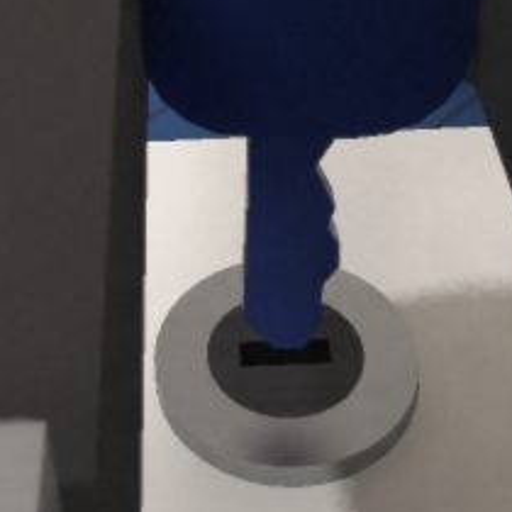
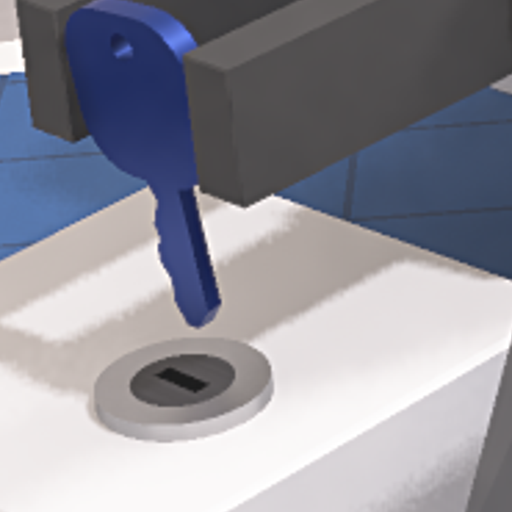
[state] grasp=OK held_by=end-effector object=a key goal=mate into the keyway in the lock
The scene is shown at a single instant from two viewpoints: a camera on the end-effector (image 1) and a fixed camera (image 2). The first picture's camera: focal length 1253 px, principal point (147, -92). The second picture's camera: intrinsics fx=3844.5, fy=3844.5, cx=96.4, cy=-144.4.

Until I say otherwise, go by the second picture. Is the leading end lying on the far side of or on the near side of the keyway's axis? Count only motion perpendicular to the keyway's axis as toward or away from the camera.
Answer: far side

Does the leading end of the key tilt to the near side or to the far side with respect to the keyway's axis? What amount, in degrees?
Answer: 0.6° to the near side

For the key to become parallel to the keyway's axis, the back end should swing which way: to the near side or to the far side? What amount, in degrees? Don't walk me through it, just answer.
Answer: 0.6° to the near side

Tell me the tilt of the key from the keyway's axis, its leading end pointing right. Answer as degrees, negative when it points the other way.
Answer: 4.9

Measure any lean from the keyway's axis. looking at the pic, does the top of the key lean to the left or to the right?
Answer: left
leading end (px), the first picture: (287, 338)
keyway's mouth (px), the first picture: (285, 353)
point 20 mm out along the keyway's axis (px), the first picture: (281, 173)
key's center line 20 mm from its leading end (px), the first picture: (299, 133)
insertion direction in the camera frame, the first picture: [0.07, 0.88, 0.48]
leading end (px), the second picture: (200, 322)
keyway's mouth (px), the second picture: (182, 380)
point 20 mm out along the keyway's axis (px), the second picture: (161, 239)
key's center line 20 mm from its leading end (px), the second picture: (165, 182)
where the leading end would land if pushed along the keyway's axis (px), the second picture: (206, 367)
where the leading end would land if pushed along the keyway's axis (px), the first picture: (288, 392)

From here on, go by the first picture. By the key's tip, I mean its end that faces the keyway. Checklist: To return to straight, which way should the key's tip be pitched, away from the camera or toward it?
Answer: The tip should be pitched 3.7° away from the camera.
